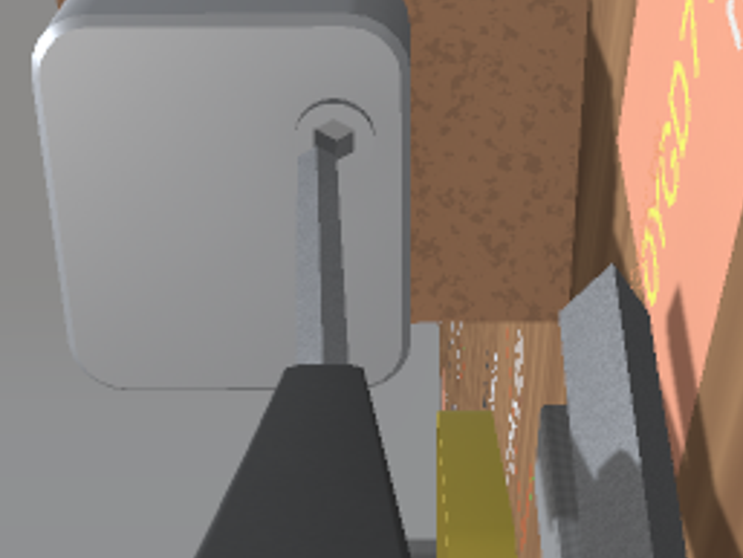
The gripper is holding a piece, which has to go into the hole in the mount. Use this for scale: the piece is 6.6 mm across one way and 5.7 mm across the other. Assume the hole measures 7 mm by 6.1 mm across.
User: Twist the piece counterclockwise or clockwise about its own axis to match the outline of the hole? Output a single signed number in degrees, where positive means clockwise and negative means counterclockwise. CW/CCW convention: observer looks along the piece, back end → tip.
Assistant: 0
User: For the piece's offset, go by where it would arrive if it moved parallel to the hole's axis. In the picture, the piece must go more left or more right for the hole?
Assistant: More right
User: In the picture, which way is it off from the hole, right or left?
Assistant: left
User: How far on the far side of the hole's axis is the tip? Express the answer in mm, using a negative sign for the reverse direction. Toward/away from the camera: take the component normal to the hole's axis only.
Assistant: 2
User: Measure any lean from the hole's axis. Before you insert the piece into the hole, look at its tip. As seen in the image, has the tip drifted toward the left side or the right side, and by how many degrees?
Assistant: The left side, 4 degrees
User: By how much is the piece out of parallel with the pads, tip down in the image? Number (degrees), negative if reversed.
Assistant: 0
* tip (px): [317, 165]
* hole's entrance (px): [334, 140]
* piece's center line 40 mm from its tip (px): [321, 309]
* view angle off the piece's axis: 25°
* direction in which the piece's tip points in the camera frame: [-0.07, -0.46, 0.88]
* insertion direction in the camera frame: [-0.01, -0.46, 0.89]
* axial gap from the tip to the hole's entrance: 6 mm
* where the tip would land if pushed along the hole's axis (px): [319, 149]
